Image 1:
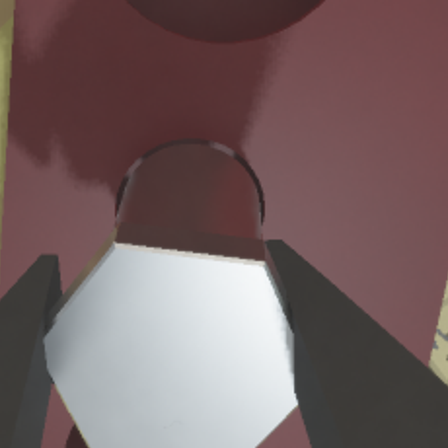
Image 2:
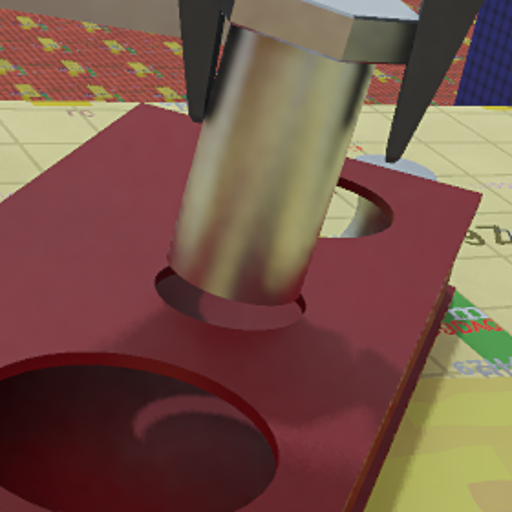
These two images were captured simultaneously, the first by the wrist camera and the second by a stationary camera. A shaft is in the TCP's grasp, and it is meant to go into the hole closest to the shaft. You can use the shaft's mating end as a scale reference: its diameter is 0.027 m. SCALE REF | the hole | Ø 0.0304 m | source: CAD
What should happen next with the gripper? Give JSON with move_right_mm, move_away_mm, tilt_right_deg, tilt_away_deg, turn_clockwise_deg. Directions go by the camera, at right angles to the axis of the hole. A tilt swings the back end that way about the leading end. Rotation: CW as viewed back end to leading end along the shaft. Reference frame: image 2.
{"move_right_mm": 0.1, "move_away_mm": 2.3, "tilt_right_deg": -6, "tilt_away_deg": -3, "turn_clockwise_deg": 0}
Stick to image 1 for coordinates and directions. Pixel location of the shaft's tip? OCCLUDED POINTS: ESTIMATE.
x=190, y=209
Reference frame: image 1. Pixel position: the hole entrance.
x=190, y=210
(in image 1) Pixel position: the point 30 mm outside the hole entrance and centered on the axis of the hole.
x=199, y=269
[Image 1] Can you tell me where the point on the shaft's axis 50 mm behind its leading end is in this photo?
x=177, y=344
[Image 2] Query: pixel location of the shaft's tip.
x=233, y=273
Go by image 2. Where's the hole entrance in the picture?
x=230, y=293
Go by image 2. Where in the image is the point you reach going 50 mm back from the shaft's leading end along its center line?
x=311, y=18
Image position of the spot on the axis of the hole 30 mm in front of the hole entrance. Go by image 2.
x=257, y=148
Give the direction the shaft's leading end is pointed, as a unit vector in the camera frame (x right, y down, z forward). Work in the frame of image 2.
[-0.26, 0.84, 0.47]
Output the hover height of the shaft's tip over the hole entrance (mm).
5 mm
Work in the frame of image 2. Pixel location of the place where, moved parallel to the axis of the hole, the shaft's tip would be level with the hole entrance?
x=229, y=298
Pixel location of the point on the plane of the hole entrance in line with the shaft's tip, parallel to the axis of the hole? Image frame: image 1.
x=189, y=200
